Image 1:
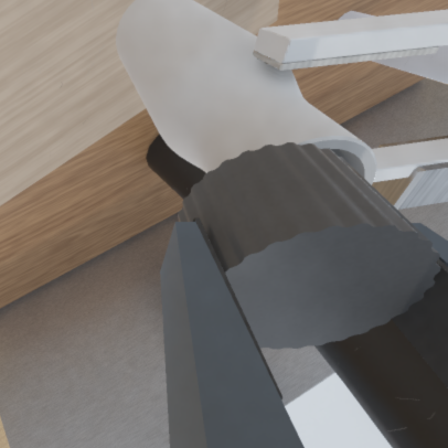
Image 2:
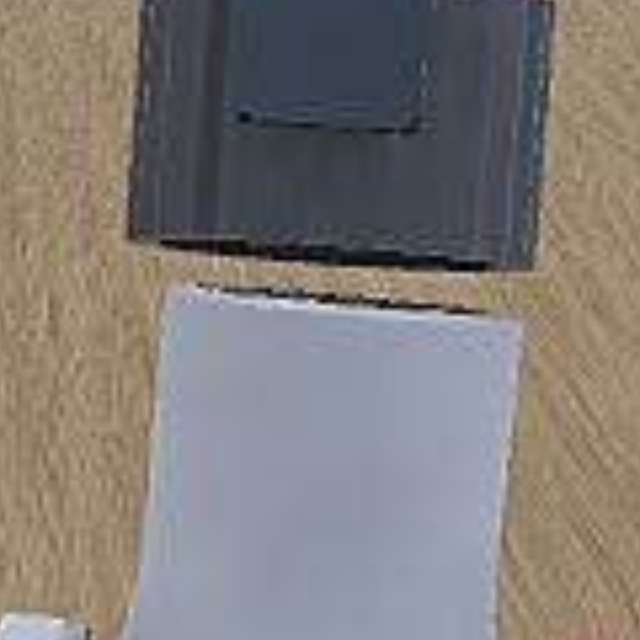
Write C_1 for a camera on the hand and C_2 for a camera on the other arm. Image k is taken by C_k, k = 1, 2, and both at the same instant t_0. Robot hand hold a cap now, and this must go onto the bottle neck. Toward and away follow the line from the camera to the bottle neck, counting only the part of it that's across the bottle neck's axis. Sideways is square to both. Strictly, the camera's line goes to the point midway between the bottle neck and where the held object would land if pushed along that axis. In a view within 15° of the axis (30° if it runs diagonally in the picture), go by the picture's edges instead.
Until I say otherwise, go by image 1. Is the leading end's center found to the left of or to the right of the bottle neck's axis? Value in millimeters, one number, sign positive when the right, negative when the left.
-8.1
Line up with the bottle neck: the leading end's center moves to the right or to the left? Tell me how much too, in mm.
8.1 mm right
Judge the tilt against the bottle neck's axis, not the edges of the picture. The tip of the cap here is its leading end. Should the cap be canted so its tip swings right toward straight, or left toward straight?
Left
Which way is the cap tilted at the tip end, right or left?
Right
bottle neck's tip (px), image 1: (304, 195)
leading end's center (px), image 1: (260, 212)
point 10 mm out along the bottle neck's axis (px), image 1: (336, 229)
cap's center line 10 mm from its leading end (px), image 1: (283, 250)
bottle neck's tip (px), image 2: (344, 300)
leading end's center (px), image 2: (329, 256)
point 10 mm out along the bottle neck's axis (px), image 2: (357, 161)
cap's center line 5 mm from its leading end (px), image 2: (334, 191)
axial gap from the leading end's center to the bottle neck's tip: 3.0 mm
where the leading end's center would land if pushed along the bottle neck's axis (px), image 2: (325, 294)
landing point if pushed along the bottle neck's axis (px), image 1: (253, 203)
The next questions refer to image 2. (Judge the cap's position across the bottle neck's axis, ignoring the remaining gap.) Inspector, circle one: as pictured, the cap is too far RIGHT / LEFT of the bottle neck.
Left
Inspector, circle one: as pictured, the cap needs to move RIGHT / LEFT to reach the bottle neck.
Right
